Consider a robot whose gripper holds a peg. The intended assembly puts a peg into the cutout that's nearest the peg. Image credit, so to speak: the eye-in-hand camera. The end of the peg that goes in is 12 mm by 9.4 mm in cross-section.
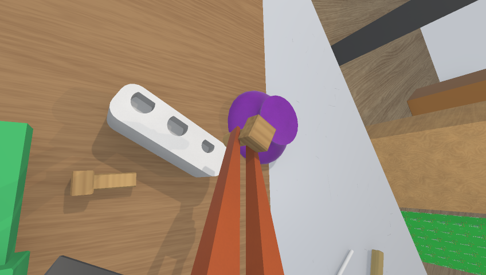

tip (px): (229, 140)
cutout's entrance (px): (208, 145)
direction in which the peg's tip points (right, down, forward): [-0.57, 0.13, 0.81]
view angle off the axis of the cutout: 27°
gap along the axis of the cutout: 29.8 mm
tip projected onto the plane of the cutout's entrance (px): (212, 145)
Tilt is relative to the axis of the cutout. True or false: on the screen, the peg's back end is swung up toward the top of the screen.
False
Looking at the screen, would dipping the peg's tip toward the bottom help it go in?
Yes
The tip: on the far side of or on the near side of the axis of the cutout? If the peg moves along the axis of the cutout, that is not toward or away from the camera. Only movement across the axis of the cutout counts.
far side
